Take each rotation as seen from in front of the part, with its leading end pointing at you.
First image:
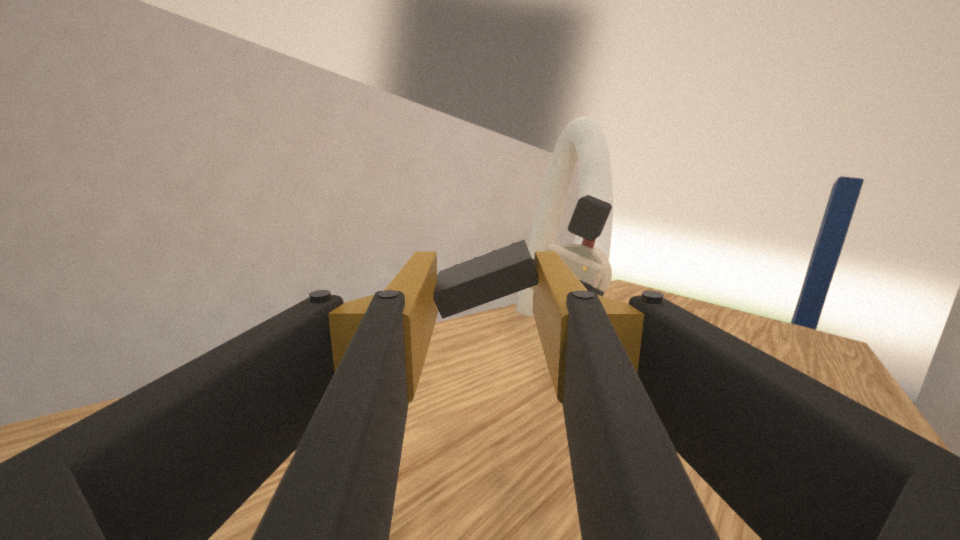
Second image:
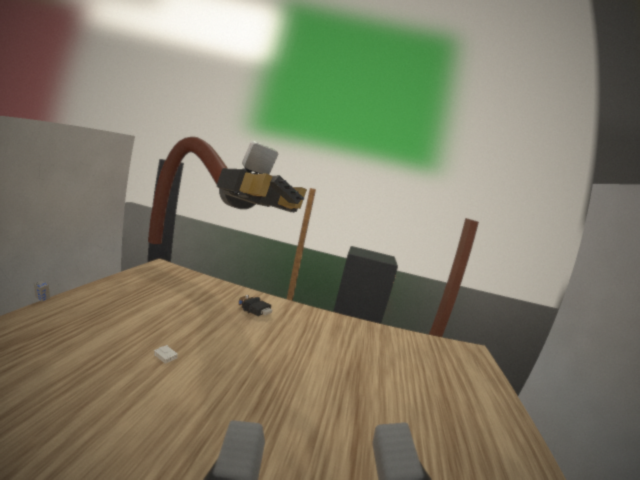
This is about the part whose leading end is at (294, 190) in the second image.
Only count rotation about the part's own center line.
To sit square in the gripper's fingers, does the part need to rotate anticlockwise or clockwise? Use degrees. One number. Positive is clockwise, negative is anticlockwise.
-21
